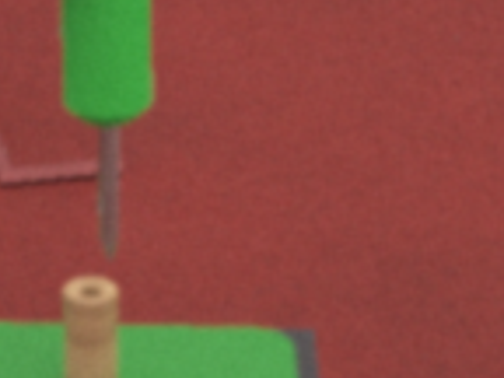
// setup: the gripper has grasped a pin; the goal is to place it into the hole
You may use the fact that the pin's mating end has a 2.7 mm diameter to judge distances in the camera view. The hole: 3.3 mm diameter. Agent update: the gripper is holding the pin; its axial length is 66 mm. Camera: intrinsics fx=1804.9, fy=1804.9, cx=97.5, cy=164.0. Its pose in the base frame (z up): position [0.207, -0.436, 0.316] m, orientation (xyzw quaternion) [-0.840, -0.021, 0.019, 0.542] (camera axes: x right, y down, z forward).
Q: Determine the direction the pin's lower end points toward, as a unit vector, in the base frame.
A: [0.01, 0.00, -1.00]

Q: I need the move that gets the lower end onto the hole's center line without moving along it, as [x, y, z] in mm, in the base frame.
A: [-2.9, 4.0, 0.0]

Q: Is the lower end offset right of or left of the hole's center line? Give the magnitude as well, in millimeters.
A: 2.6 mm right

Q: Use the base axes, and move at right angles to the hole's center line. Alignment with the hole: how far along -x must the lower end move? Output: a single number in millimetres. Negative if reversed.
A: 2.9

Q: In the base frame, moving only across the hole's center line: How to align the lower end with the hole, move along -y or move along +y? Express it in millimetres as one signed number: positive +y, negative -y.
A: 4.0

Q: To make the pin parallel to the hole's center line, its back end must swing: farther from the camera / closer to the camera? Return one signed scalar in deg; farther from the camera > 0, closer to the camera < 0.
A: 0

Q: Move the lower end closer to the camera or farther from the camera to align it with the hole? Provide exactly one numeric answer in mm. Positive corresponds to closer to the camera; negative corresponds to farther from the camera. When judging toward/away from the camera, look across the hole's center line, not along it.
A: -4.1

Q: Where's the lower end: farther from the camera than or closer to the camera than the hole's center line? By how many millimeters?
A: 4.1 mm closer

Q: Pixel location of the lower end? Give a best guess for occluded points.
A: [109, 261]

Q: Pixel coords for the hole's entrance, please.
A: [90, 288]

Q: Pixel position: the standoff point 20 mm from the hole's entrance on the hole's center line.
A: [88, 151]

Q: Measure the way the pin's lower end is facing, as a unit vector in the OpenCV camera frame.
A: [0.02, 0.91, 0.41]

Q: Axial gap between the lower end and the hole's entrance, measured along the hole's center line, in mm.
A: 6.2 mm

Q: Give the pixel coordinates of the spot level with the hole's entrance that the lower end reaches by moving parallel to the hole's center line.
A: [110, 303]

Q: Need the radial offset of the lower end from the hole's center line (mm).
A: 4.9
